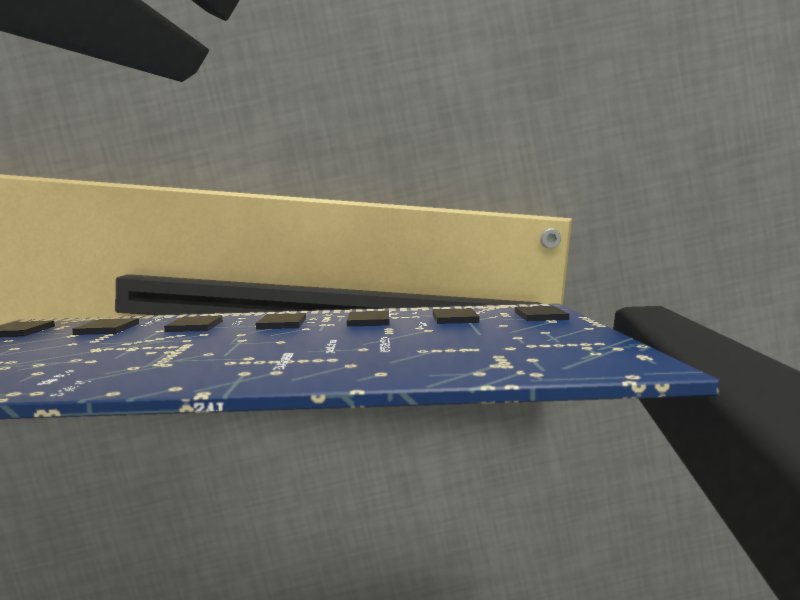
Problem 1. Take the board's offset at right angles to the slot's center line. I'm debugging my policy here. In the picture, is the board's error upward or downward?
Upward

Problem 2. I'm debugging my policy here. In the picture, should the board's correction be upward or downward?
Downward

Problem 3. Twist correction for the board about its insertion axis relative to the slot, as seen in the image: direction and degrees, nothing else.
clockwise 5.8°

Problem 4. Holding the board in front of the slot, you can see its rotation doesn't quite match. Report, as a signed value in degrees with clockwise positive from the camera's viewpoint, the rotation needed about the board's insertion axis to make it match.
+5.8 degrees

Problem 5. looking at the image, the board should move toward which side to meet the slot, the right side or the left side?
the right side

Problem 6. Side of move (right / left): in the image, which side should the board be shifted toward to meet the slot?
Right

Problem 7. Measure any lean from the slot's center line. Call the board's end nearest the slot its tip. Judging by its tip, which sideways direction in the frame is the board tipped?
Right

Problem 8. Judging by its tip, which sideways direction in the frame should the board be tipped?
Left

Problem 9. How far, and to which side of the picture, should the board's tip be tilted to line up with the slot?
1.8° to the left
